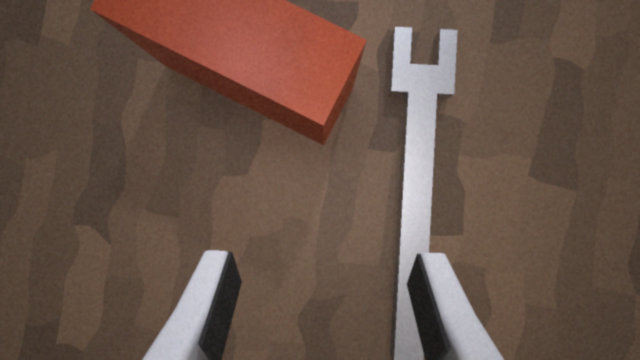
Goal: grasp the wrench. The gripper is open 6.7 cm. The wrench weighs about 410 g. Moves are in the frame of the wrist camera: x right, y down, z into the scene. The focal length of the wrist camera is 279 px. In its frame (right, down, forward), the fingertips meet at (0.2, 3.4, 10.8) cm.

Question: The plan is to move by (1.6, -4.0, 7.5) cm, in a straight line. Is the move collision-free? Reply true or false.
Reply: false
